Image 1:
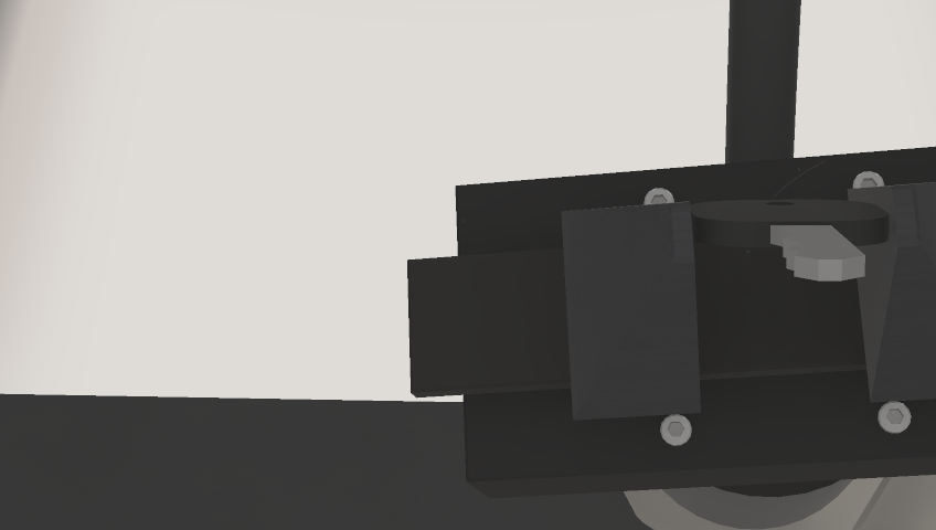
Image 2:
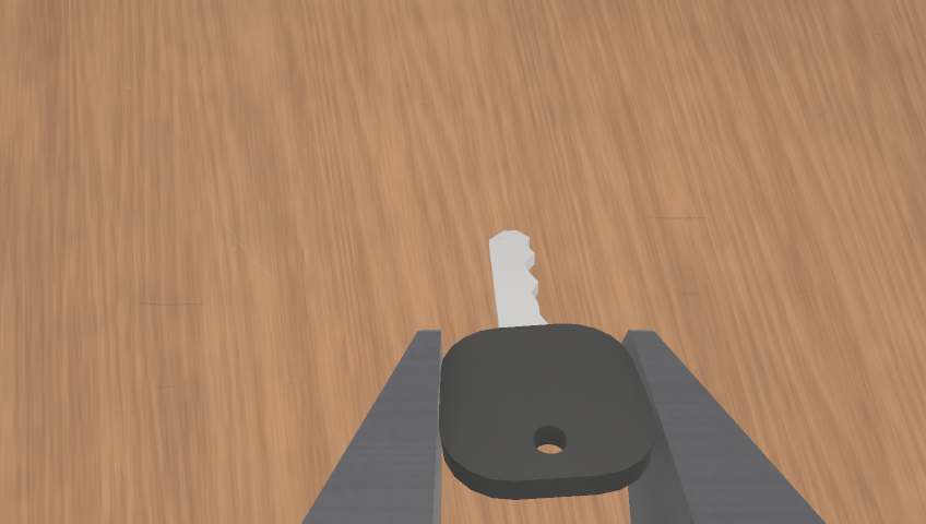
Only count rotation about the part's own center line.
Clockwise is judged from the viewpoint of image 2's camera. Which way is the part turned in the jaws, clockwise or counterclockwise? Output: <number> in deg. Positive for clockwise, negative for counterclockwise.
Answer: -4
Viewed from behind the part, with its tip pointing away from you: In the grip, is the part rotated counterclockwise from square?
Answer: yes
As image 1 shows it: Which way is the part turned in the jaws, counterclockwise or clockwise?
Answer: clockwise
